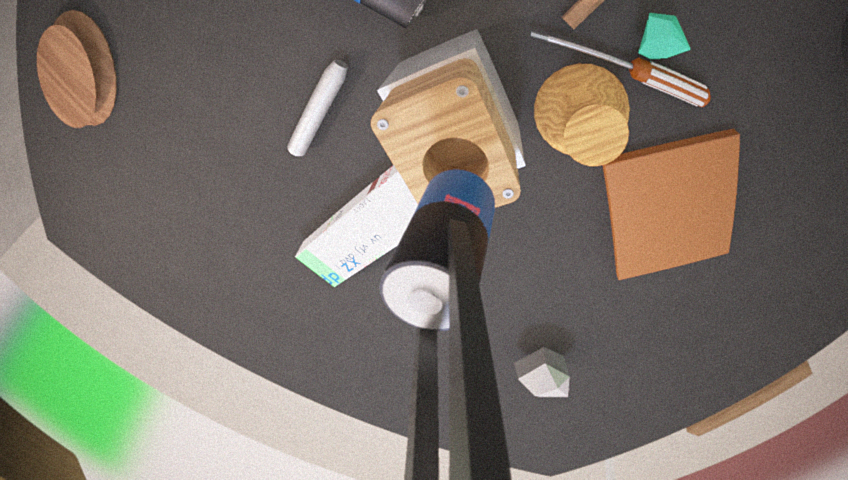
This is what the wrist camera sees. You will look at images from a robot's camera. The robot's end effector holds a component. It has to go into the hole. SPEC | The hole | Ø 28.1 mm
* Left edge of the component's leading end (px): (425, 194)
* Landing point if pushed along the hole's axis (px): (463, 167)
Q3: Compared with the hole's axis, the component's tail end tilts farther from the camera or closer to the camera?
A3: Closer
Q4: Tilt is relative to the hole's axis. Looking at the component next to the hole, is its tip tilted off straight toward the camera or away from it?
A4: Its tip is tilted off away from the camera.
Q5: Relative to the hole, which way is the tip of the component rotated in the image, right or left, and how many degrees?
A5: Right, 6 degrees
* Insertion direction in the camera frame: [0.14, -0.65, 0.75]
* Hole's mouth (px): (455, 167)
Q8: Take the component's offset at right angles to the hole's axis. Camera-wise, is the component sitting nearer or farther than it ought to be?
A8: nearer
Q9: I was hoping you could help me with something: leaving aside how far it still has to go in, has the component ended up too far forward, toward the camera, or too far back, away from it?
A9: forward
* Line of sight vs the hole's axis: 30°
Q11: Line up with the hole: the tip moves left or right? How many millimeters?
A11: 3.3 mm left
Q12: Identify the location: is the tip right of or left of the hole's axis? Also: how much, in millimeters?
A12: 3.3 mm right
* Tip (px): (459, 201)
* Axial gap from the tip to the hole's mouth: 24.9 mm
